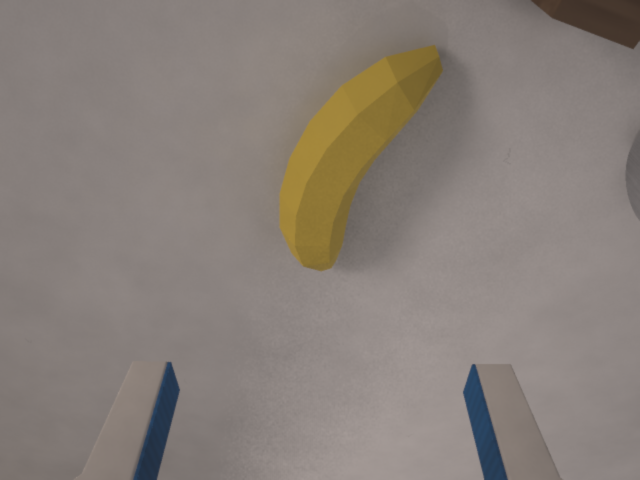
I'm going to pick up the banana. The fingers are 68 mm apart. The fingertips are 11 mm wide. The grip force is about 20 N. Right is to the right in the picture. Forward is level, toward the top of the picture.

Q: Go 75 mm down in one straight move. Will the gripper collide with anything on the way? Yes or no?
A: No
